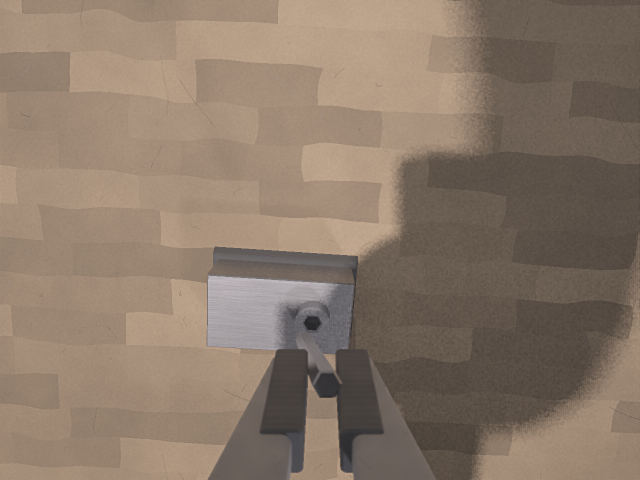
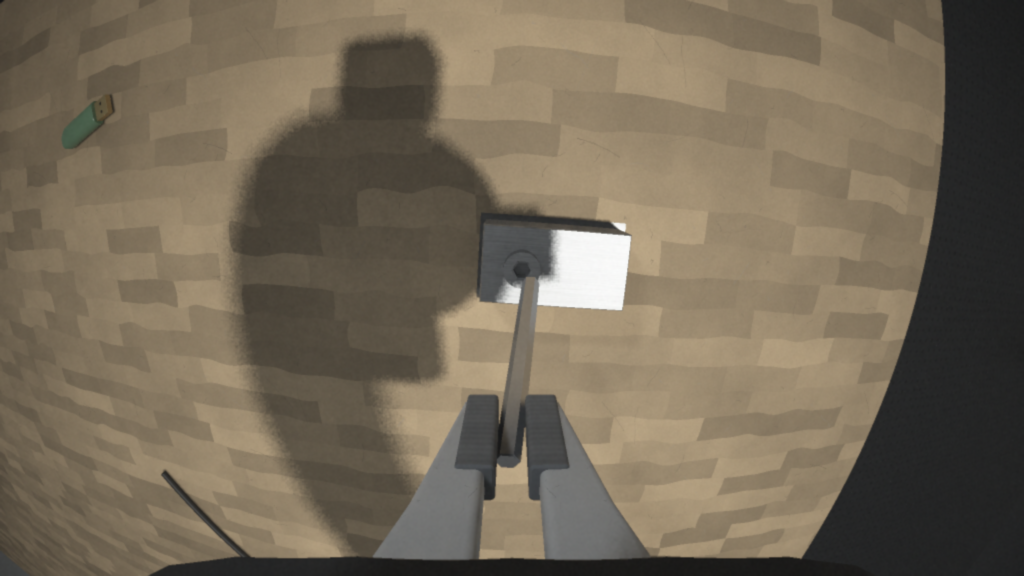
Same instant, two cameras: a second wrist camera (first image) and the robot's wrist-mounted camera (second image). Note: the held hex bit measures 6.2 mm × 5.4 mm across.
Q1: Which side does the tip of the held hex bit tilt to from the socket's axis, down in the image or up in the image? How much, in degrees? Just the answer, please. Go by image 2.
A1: 19.1° up
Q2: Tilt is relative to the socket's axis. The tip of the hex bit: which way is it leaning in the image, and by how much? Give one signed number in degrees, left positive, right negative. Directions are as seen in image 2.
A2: -5.9°
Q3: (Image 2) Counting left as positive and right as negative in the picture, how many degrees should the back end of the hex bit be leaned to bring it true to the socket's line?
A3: -5.9°
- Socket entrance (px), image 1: (312,324)
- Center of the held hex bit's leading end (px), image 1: (303,339)
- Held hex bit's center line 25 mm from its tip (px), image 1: (308,349)
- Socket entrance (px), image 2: (522,270)
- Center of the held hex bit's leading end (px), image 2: (530,282)
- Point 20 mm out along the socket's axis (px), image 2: (523,282)
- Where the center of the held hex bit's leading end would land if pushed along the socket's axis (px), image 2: (529,273)
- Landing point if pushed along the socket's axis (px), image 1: (305,321)
